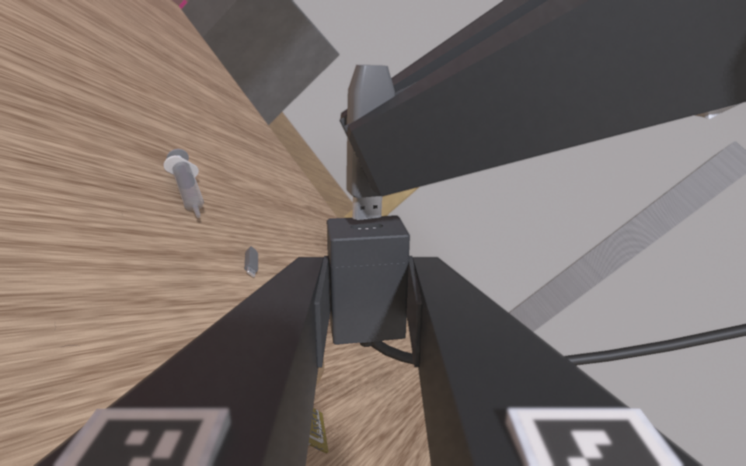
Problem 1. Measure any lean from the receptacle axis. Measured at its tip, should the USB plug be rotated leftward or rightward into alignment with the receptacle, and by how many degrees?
Rightward, 2°
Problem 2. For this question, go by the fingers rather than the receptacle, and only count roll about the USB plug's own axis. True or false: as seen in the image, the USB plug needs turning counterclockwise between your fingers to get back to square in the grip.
False
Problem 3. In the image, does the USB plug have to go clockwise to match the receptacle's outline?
Yes.
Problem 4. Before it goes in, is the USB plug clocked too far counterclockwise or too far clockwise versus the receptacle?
counterclockwise
